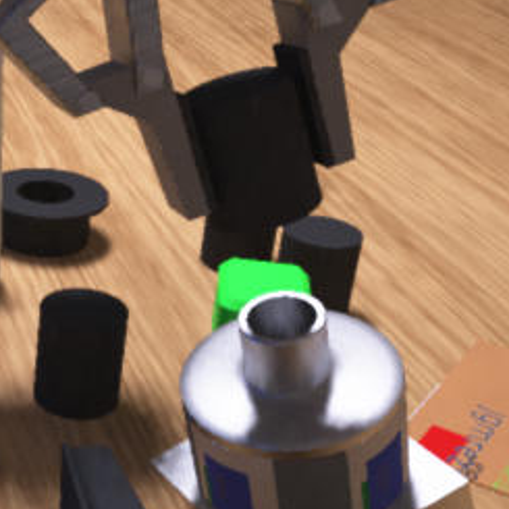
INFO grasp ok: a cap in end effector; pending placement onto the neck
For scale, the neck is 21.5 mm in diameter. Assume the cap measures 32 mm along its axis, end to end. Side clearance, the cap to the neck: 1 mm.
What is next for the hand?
Swing the cap's rear end 7.0° to the right and 13.4° nearer to the camera, pivoting on its leading end. Move the cap 2 mm nearer to the camera. Then guide it straight on.
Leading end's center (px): [265, 211]
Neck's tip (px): [281, 316]
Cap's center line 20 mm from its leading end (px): [245, 134]
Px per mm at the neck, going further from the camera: 2.5
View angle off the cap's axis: 69.8°
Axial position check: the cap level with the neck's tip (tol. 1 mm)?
No
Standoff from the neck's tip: 31 mm
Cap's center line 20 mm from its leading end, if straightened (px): [256, 140]
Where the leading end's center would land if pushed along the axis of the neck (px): [278, 312]
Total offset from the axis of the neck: 2 mm
